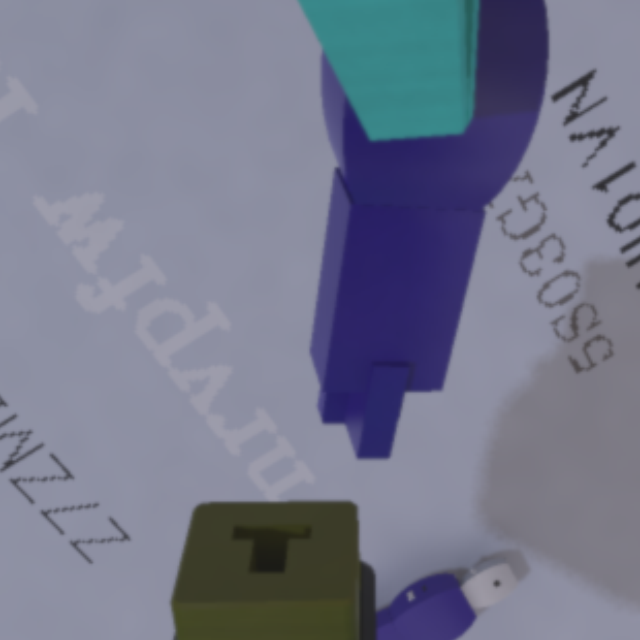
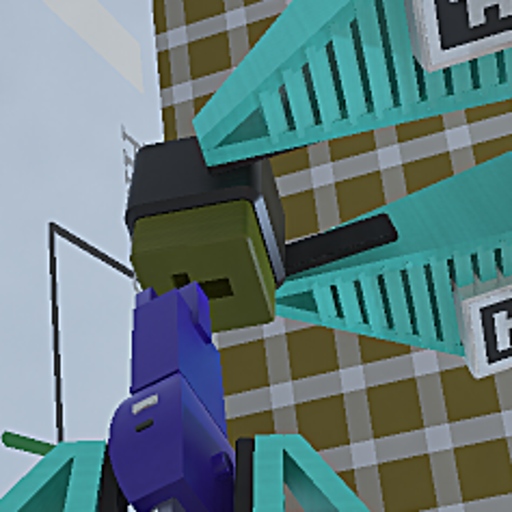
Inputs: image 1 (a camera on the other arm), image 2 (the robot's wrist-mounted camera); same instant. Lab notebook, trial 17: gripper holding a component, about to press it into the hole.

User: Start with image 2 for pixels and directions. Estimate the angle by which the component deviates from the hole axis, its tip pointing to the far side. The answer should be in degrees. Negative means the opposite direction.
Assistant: +12

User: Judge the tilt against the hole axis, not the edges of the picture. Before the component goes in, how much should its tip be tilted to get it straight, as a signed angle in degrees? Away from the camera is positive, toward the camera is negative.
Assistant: -12°

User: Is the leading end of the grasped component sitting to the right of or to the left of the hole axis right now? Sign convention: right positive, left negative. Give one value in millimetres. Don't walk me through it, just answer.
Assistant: -3.2

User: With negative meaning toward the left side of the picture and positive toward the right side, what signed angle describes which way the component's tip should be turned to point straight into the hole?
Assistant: +4°

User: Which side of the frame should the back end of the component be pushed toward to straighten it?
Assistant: Left

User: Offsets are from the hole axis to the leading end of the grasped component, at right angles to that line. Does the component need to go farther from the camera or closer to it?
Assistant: Farther from the camera, by 8.2 mm.

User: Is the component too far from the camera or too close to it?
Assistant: Too close to the camera, by 8.2 mm.

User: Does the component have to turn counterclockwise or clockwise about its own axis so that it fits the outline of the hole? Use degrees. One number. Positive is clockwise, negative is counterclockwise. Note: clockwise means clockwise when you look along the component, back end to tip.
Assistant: +14
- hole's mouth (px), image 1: (270,548)
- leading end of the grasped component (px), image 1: (364,434)
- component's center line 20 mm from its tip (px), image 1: (404,220)
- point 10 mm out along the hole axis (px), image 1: (261,454)
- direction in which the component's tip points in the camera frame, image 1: [-0.21, 0.72, 0.66]
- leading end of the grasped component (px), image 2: (176,302)
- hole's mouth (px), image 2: (204,291)
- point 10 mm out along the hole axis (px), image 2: (200,344)
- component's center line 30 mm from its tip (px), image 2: (181,464)
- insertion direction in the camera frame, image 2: [-0.06, -0.63, 0.78]
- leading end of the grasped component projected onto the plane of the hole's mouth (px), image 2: (182,240)
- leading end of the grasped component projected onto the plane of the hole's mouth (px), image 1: (367,544)

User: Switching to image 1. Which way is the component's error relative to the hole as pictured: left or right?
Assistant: Right

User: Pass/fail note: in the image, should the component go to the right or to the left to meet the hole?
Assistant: To the left
